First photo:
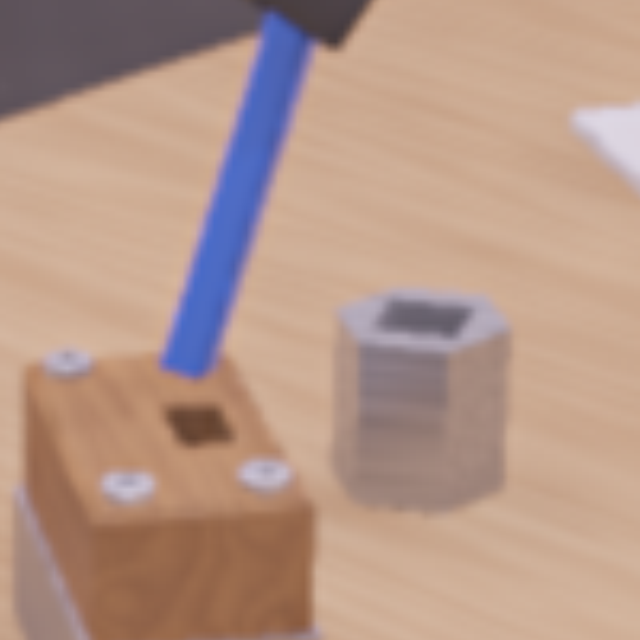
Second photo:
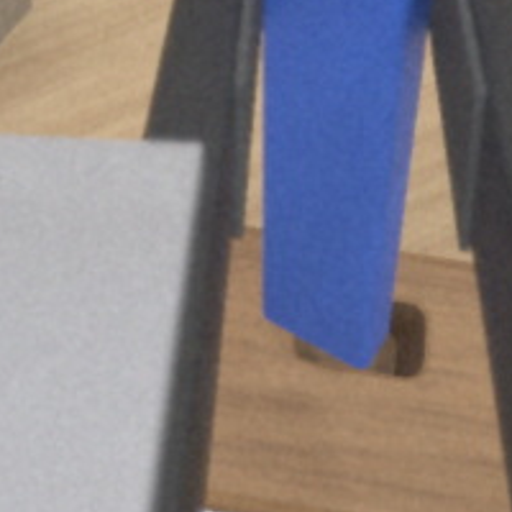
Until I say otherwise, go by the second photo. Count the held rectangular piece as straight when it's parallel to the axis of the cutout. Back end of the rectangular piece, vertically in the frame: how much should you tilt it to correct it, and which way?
20°, down
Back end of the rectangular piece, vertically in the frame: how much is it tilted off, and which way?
20°, up
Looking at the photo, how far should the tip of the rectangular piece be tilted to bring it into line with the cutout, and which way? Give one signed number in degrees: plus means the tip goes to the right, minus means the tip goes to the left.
-5°
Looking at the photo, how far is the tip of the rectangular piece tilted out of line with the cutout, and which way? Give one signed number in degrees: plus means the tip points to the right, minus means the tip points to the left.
5°
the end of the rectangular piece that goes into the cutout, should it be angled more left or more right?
left
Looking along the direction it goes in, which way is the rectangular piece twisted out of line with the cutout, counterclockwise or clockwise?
It's twisted 24° clockwise out of line.
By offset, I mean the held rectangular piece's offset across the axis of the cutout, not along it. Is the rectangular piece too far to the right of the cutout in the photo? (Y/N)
N
